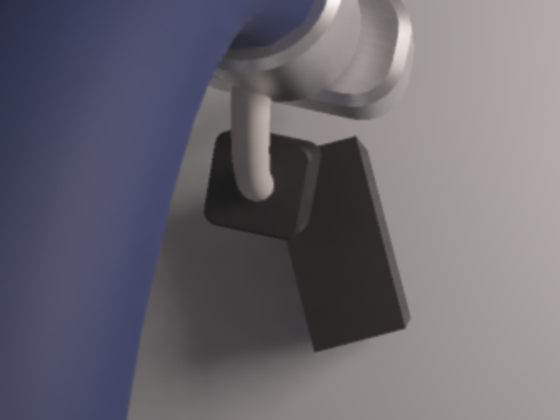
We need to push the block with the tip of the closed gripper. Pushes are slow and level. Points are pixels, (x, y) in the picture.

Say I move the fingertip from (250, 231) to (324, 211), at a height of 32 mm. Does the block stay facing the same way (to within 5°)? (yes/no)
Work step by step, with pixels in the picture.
In the picture, it goes mostly right.
The center of mass is at (343, 243).
The push's line passes above the center of mass.
Pushing right, above the center of mass, turns it clockwise.
Answer: no
